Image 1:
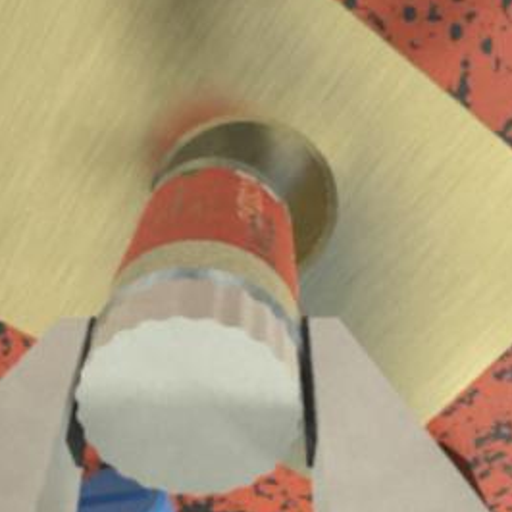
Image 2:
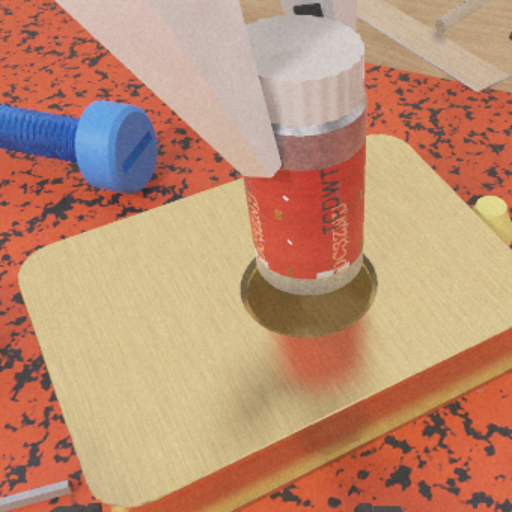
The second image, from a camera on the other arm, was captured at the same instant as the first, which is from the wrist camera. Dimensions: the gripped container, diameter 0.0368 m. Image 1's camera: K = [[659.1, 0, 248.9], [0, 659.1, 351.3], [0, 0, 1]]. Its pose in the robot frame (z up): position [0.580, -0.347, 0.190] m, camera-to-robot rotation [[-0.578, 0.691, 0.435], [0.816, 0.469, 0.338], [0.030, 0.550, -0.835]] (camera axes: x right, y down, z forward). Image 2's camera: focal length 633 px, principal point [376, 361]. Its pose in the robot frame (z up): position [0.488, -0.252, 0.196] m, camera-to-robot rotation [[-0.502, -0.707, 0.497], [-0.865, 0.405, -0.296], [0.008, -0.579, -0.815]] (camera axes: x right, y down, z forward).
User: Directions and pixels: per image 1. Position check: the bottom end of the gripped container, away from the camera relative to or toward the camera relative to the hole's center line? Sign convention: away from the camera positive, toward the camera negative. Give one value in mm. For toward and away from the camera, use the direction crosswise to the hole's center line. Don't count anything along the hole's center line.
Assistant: 2.9
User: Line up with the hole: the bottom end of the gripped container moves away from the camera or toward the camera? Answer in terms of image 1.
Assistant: Toward
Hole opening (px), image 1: [243, 211]
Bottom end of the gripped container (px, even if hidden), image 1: [217, 228]
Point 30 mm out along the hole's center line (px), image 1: [247, 263]
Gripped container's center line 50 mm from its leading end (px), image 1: [201, 331]
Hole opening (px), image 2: [309, 283]
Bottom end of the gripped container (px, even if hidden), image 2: [310, 260]
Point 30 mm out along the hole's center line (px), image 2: [301, 217]
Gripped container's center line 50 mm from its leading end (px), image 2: [302, 132]
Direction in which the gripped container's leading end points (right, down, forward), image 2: [-0.04, 0.61, 0.79]
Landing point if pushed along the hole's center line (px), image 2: [311, 268]
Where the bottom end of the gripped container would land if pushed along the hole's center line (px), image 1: [217, 222]
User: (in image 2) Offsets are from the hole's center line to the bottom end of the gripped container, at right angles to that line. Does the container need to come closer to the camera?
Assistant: Yes.
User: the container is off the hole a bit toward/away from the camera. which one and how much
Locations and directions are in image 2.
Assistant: away, 7.2 mm
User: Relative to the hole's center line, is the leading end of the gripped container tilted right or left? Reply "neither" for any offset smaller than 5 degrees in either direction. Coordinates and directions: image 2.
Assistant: neither
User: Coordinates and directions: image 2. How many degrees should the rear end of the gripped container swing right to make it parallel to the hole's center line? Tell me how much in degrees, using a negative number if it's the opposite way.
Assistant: -1.9
